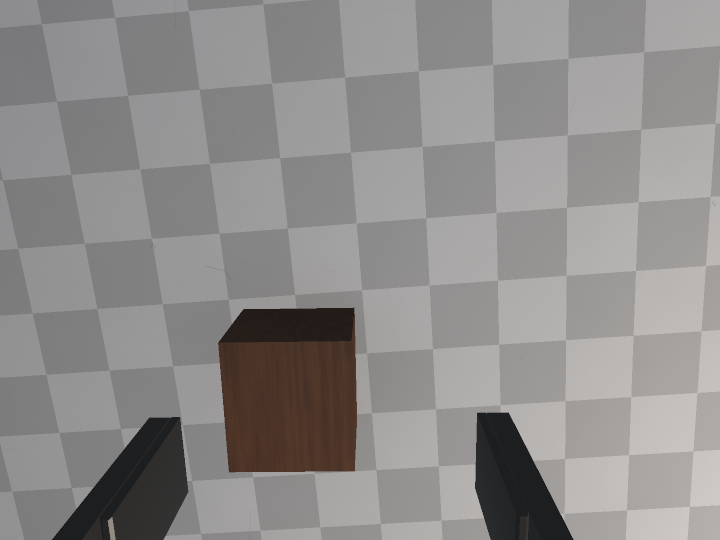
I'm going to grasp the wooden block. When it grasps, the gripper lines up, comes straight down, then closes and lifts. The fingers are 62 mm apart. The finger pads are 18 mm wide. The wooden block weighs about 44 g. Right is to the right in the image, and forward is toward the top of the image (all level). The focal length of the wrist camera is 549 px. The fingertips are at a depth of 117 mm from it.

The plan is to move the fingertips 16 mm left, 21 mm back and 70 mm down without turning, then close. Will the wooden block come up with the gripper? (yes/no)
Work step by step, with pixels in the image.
Open fingertips: [209, 397] and [387, 394]
Their height above the table: 27 mm
Way in: clear.
The fingers overlap it by 9 mm from their tips.
Width at the pads: 42 mm
Once gripped, the pads press on it head-on.
Weight: about 44 g
Center of mass: [295, 385], 0 mm horizontally from the middle of where it's gripped
The pads can hold that.
Answer: yes
